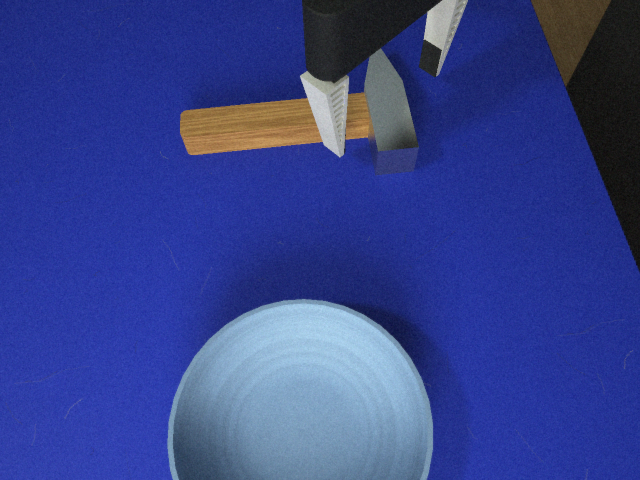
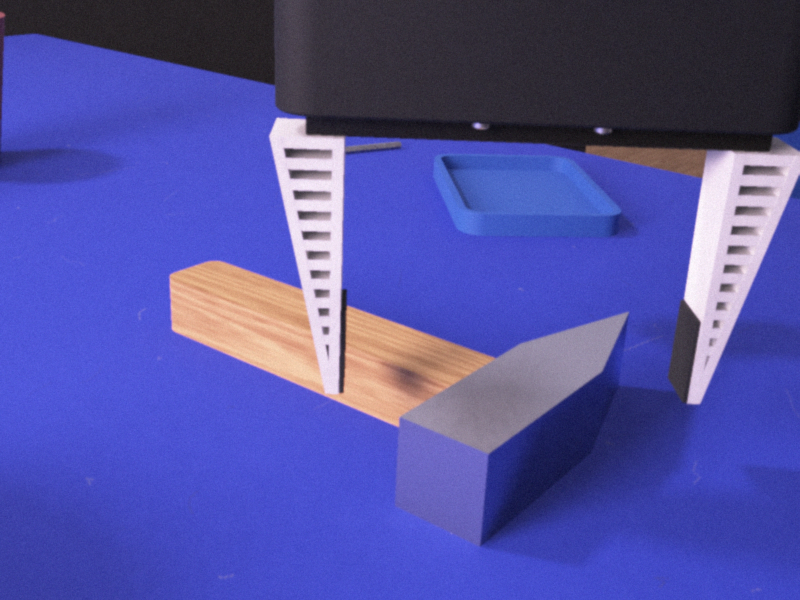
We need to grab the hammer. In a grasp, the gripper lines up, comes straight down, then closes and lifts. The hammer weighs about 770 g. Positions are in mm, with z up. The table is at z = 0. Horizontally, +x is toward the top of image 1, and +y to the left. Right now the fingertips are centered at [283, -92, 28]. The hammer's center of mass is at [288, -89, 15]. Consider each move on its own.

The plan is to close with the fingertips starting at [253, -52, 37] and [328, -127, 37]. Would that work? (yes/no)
no

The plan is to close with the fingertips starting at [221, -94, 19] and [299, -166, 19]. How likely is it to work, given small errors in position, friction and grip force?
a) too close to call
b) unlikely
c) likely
b

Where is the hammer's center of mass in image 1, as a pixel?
[377, 114]
